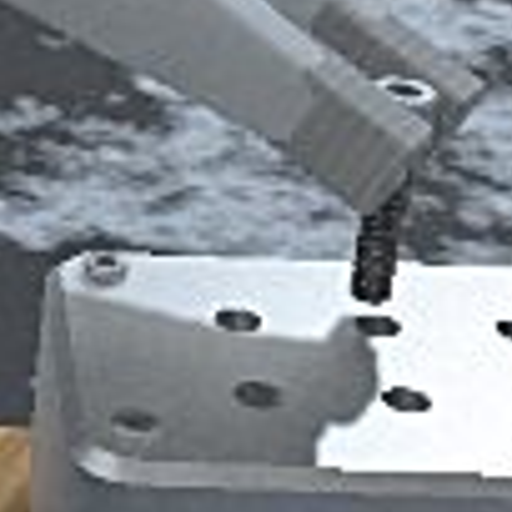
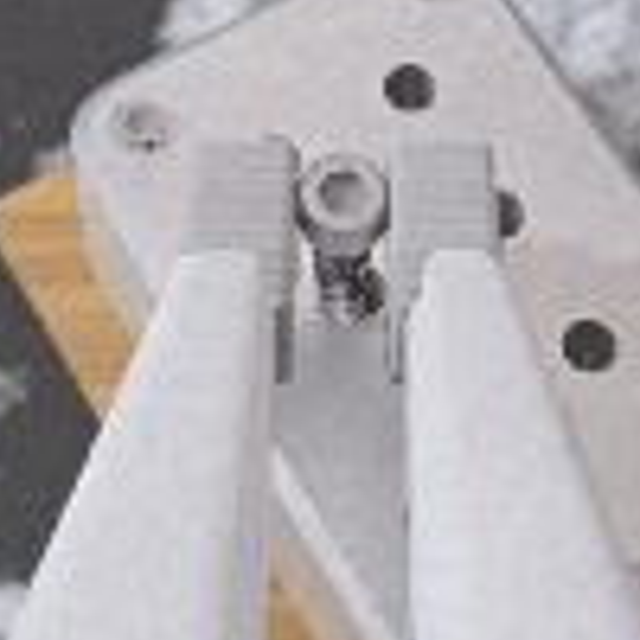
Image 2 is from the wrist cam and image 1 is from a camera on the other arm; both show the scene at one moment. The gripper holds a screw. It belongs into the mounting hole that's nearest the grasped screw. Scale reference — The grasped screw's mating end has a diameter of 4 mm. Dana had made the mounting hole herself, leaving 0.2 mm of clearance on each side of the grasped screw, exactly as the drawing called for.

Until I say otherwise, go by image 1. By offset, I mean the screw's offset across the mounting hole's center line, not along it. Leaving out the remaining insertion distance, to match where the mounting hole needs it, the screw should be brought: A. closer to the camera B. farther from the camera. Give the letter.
A
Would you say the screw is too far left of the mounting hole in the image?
Yes
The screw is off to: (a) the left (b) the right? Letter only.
a
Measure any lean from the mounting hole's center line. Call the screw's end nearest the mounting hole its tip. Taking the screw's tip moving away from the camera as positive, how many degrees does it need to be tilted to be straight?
2°
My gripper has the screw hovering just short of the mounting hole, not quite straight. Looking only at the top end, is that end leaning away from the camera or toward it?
Away from the camera.
